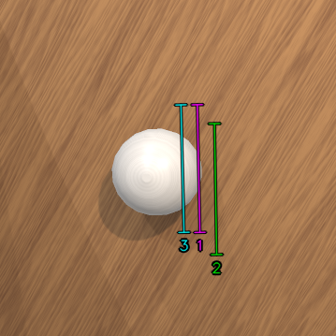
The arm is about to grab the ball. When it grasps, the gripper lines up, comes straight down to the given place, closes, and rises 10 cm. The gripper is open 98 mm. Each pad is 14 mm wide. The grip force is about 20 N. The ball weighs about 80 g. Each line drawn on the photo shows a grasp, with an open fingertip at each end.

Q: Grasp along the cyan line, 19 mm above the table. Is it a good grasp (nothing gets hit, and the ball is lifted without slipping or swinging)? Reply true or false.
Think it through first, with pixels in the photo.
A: Open fingertips: (180, 104) and (184, 232)
Way in: clear.
The fingers overlap it by 44 mm from their tips.
Width at the pads: 60 mm
Once gripped, the pads press on it about 20° from head-on.
Weight: about 80 g
Center of mass: (158, 172), 15 mm horizontally from the middle of where it's gripped
The pads can hold that.
Answer: true
